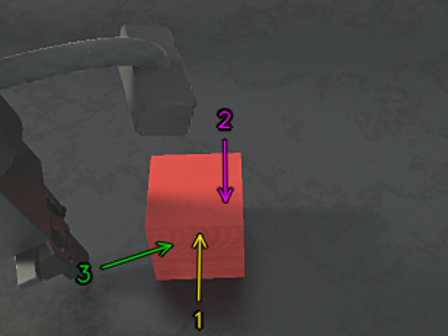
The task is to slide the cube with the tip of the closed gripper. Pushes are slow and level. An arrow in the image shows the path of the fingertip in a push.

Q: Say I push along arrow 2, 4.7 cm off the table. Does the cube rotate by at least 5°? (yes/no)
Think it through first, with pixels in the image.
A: The push goes from [224, 140] to [225, 200].
In the image, it goes mostly down.
The center of mass is at [198, 217]. Projected to the push's height, it's at [196, 201].
The push's line passes right of the center of mass.
Pushing down, right of the center of mass, turns it clockwise.
Answer: yes
